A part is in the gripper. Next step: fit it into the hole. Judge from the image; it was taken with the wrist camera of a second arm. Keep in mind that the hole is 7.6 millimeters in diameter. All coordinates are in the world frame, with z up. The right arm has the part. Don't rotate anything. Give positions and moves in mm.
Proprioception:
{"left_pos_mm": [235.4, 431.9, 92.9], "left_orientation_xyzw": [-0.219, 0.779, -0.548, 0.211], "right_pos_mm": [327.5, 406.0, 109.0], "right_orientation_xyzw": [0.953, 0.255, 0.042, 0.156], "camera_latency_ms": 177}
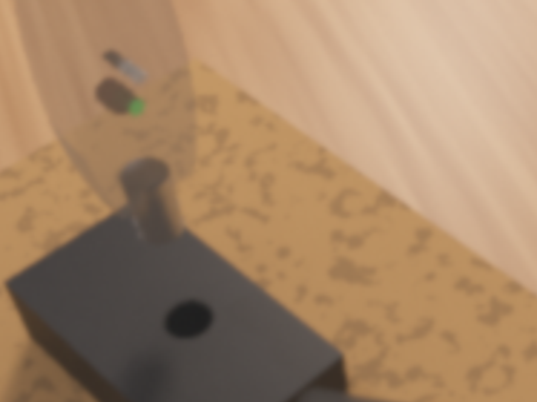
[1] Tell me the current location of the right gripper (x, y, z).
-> [327.5, 406.0, 109.0]

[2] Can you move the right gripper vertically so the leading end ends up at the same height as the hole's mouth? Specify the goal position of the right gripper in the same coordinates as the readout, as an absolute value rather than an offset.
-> [327.5, 406.0, 96.9]
